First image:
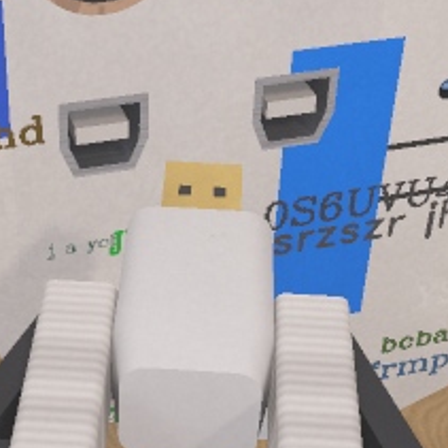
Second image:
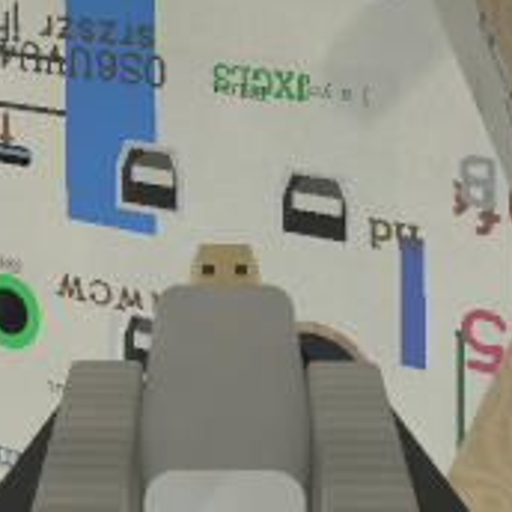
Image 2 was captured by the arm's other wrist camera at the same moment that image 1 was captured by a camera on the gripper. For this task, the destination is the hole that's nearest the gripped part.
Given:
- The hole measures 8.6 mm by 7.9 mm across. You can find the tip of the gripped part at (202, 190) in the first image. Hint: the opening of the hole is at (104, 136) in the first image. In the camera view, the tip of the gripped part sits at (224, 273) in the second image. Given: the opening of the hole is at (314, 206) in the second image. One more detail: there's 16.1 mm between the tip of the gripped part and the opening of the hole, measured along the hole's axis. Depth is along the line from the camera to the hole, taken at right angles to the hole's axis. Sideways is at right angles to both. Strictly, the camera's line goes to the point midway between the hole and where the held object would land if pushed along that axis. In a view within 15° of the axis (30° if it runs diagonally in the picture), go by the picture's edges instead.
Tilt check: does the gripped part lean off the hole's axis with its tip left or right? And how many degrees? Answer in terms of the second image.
left, 18°
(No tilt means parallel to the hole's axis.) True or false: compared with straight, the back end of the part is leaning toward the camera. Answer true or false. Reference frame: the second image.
true
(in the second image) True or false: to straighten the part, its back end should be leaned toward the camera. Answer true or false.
false
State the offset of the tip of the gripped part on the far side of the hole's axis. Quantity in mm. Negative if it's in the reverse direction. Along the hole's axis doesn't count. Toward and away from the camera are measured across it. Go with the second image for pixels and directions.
4.6
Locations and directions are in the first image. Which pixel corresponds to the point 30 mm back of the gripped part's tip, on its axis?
(191, 377)
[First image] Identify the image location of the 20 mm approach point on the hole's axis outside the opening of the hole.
(153, 232)
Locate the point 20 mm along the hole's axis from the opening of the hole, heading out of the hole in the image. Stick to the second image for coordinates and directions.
(268, 290)
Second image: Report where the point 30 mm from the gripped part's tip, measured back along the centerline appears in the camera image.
(224, 485)
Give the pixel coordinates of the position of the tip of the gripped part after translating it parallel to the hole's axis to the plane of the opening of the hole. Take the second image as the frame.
(266, 210)
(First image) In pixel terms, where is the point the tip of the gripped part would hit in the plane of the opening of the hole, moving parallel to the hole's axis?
(158, 117)
